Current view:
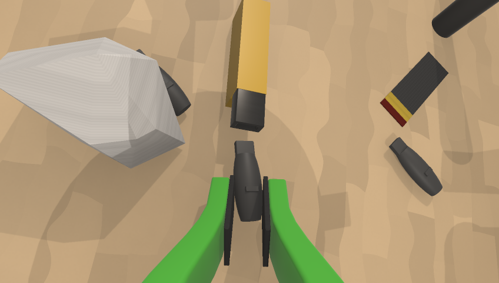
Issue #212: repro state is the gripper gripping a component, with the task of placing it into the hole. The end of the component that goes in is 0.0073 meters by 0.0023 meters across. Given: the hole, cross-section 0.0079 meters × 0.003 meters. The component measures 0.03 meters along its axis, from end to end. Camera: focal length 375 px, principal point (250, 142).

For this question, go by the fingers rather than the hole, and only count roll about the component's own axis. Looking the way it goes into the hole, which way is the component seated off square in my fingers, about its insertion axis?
Clockwise

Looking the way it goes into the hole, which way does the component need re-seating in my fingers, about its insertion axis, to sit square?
Counterclockwise

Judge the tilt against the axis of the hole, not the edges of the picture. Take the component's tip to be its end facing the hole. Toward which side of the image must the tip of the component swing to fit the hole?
Right

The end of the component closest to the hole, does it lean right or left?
It leans left.

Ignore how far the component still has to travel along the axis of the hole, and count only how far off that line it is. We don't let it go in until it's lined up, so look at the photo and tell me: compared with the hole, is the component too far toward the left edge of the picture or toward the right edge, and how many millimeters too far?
Toward the left edge, 1 mm

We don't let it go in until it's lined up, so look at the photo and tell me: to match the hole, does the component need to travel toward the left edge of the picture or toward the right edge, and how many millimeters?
Toward the right edge, 1 mm

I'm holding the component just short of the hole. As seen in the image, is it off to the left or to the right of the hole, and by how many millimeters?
To the left, 1 mm

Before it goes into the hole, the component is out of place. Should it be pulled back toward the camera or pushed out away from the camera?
Pulled back

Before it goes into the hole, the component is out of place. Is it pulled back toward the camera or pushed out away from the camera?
Pushed out

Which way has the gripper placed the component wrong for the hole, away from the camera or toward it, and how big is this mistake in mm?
Away from the camera, 3 mm.
